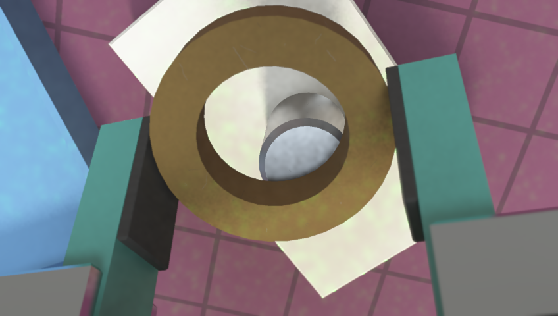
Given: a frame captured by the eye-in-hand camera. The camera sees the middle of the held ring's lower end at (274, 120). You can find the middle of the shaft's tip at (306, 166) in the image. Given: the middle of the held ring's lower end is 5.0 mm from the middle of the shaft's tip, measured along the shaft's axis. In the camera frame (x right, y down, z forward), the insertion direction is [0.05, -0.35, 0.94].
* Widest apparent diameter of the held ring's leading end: 226 px
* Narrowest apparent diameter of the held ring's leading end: 208 px
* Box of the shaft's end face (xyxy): [264, 126, 347, 203]
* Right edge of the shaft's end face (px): (347, 170)
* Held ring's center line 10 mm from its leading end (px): (272, 140)
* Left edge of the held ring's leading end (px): (162, 110)
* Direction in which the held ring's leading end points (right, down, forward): [0.03, -0.46, 0.89]
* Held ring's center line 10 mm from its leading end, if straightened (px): (271, 134)
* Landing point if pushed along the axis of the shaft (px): (275, 114)
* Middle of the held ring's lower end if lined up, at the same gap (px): (306, 174)
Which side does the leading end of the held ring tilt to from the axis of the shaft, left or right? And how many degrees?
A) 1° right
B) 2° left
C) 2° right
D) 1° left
B
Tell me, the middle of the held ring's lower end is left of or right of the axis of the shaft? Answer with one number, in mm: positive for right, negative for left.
-8
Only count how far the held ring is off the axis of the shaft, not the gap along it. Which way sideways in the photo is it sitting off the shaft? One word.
left
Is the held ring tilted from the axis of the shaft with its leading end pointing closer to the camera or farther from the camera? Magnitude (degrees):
Closer, 7°
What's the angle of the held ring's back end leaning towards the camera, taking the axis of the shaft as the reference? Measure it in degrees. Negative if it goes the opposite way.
-7
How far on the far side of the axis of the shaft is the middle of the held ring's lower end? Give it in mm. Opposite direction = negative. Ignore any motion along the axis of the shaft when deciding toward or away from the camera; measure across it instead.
-12
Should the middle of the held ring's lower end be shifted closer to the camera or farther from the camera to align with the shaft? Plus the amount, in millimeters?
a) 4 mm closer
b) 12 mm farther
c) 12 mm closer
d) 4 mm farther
b
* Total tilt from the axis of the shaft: 7°
